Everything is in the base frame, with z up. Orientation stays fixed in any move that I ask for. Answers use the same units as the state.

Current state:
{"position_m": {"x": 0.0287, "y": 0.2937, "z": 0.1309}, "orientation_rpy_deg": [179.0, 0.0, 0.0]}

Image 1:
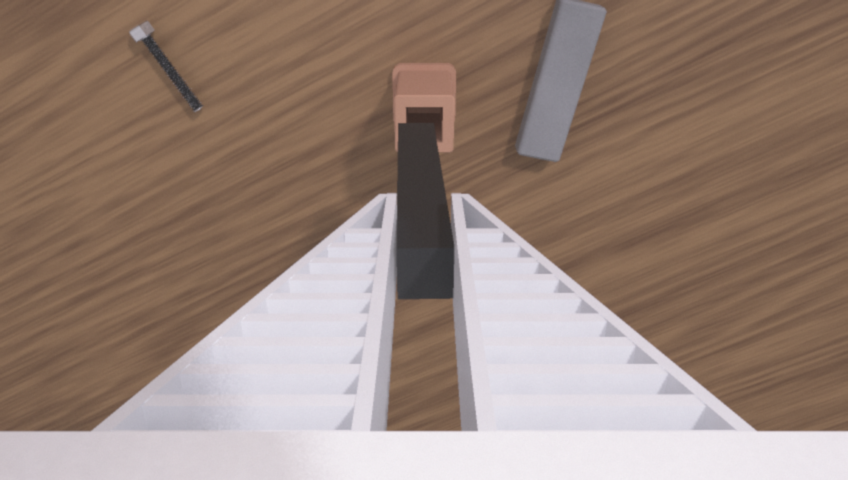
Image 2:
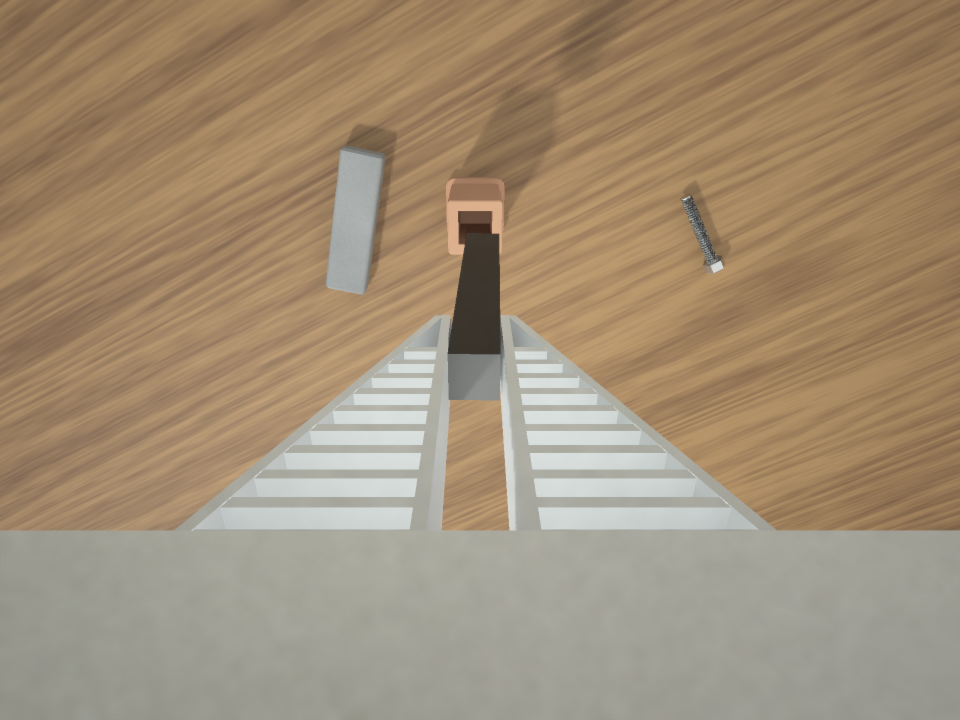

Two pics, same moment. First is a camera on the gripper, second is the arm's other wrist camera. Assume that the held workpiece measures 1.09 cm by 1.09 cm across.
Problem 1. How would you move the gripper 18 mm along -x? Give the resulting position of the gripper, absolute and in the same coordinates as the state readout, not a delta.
{"x": 0.0107, "y": 0.2937, "z": 0.1309}
